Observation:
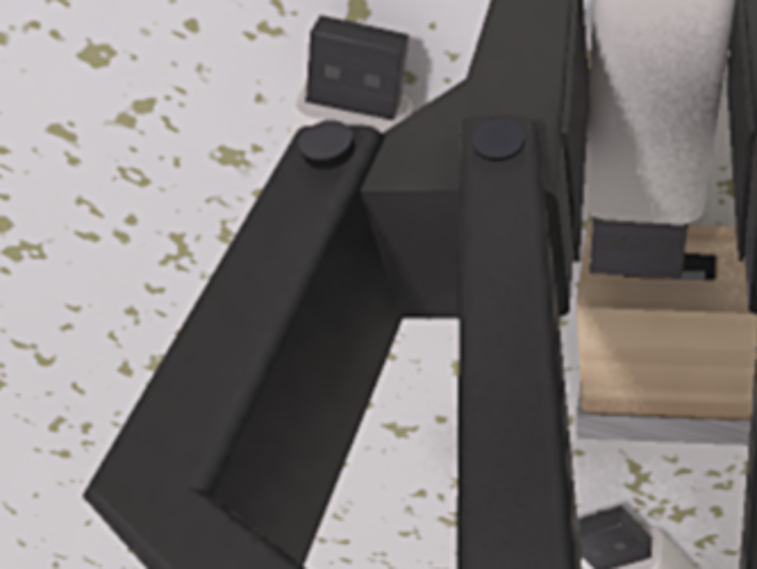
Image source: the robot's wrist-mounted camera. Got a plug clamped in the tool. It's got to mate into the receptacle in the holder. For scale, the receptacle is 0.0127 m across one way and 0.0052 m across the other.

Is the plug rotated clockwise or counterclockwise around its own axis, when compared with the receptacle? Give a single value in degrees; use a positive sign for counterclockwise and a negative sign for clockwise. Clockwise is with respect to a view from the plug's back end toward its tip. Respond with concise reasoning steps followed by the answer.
Across its tip, its midline runs from (589, 262) to (680, 268)
Matched to the receptacle, that would run from (589, 260) to (680, 269)
So it's rolled about 3° counterclockwise
Answer: 3
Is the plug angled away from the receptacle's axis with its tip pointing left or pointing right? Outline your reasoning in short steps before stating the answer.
Tip at (635, 265)
30 mm back along its center line: (655, 78)
If it were straight, that would be at (633, 76)
The difference has a component of 21.7 px right
At about 8.69 px/mm, that's 21.7 / 8.69 = 2.5 mm
Its back end leans asin(2.5 / 30) = 5° that way, so its tip points left
Answer: Left
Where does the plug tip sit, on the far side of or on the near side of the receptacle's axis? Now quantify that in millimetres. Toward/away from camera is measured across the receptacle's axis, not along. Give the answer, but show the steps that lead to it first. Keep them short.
Tip at (635, 265), receptacle at (670, 265)
Gap along the axis ≈ 3.8 mm
Pushed straight in, it lands at (635, 286)
Its miss has a component of 20.8 px to the near side
Scale that way ≈ 5.38 px/mm
Offset = 20.8 / 5.38 = 3.9 mm
Answer: Near side, 3.9 mm
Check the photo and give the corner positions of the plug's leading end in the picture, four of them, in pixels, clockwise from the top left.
(589, 250), (680, 255), (681, 280), (588, 275)
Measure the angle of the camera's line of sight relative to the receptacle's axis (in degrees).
45°
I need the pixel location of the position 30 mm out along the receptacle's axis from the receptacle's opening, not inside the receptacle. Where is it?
(673, 84)
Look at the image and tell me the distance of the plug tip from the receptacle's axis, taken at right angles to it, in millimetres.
6.0 mm
